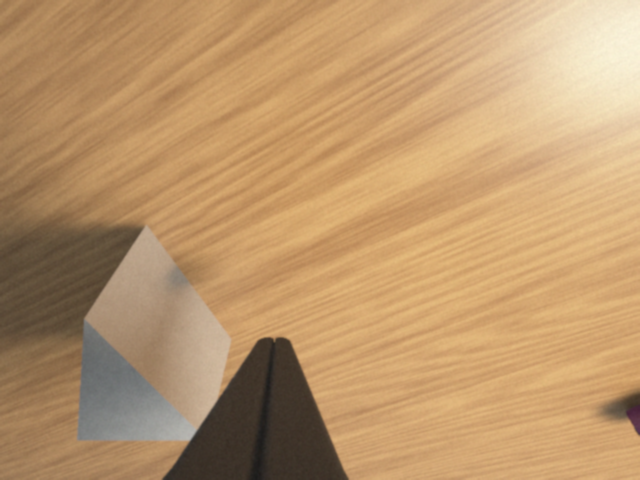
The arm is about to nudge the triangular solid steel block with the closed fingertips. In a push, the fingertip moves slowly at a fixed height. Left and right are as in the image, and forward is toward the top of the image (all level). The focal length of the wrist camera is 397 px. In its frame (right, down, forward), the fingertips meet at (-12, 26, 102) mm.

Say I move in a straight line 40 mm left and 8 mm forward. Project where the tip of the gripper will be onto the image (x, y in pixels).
(107, 321)

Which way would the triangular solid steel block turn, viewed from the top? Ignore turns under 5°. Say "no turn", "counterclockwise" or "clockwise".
counterclockwise
